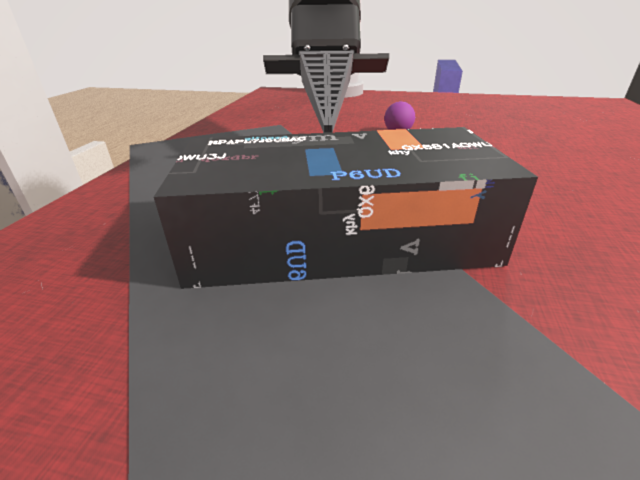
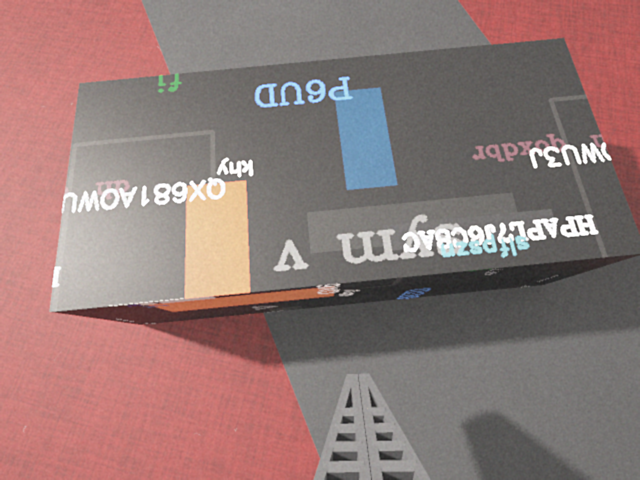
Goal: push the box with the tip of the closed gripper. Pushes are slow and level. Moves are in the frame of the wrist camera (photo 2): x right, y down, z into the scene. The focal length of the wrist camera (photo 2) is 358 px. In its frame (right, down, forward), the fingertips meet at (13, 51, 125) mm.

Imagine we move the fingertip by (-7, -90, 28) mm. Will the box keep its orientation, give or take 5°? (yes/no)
yes
